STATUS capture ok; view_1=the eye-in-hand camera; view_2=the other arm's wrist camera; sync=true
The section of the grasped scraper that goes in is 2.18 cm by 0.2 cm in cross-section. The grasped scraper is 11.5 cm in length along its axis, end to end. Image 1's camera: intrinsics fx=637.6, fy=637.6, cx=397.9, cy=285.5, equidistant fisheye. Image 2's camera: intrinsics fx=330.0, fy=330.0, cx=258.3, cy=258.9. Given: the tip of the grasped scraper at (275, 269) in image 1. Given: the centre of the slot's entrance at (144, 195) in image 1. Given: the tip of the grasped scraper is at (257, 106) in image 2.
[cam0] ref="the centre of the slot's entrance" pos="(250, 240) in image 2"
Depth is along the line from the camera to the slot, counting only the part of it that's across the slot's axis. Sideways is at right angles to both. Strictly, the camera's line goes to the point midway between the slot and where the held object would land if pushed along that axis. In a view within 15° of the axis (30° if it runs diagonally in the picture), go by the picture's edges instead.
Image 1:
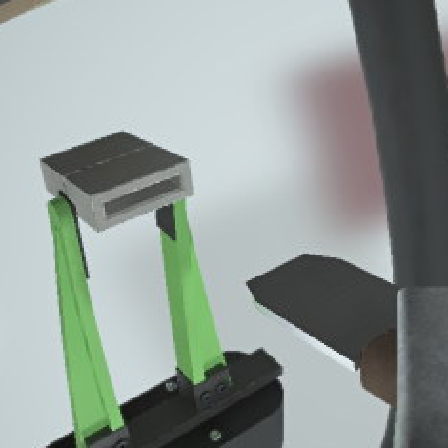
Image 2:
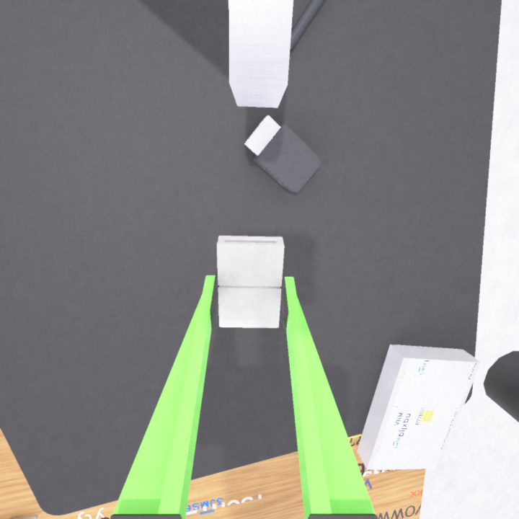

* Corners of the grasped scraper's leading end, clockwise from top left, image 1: (245, 282), (304, 253), (304, 257), (245, 286)
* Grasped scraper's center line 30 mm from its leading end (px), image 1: (381, 328)
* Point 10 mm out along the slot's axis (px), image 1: (161, 205)
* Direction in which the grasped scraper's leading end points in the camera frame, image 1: [-0.74, -0.36, 0.57]
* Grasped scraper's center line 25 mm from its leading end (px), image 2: (260, 29)
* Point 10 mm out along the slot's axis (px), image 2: (251, 220)
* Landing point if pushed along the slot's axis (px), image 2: (254, 241)
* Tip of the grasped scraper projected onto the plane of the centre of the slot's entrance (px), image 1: (150, 196)
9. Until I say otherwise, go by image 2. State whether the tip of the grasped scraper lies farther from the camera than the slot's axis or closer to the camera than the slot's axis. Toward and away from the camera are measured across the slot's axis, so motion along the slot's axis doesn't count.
Closer
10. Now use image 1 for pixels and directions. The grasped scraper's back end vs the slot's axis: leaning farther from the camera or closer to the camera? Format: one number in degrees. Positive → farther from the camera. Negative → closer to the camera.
0
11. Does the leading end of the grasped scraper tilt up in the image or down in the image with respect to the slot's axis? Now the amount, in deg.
0°
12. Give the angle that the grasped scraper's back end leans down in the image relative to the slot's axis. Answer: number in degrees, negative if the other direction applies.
0
